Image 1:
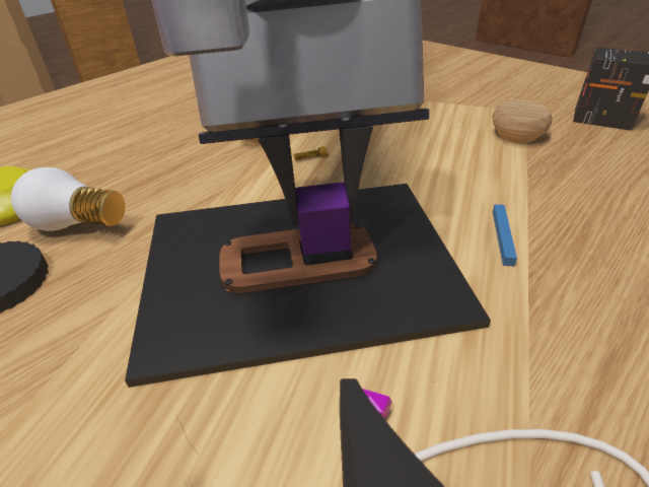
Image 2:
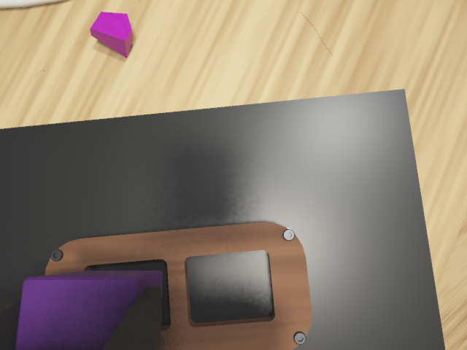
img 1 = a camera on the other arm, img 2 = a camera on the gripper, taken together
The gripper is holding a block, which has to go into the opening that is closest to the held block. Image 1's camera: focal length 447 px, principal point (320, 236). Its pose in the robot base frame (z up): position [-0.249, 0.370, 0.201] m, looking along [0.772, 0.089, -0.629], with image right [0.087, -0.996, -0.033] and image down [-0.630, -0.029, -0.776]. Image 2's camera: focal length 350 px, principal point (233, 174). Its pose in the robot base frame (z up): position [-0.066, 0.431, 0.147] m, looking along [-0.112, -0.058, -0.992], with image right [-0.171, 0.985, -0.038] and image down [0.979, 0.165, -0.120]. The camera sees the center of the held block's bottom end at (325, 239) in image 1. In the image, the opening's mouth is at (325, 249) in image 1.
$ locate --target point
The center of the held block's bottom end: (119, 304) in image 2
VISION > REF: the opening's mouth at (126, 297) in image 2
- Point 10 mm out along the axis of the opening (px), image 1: (325, 237)
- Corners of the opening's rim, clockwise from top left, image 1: (298, 240), (345, 233), (354, 258), (304, 265)
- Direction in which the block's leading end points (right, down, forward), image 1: [0.07, 0.71, 0.70]
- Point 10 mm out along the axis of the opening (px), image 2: (116, 303)
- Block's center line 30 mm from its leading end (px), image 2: (85, 321)
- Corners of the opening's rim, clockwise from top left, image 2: (83, 265), (166, 258), (171, 329), (85, 336)
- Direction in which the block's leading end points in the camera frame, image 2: [-0.01, 0.21, 0.98]
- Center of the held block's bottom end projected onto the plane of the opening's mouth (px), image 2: (126, 300)
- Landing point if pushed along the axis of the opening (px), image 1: (325, 248)
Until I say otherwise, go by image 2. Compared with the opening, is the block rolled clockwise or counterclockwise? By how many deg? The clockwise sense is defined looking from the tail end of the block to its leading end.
Clockwise, 5°
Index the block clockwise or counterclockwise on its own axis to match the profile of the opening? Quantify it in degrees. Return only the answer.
Counterclockwise, 5°
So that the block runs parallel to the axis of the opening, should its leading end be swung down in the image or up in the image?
Up
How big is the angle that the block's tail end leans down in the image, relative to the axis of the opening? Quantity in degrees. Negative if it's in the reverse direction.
-5
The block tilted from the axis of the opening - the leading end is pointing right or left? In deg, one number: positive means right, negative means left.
-2
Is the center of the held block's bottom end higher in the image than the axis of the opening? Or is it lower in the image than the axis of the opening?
Lower
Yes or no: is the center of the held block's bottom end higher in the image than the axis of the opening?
No
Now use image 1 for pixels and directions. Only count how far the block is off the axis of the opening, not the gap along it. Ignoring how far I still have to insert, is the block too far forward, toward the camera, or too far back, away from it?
It's too far back.
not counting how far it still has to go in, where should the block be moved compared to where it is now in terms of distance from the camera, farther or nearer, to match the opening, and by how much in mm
nearer, 1.0 mm
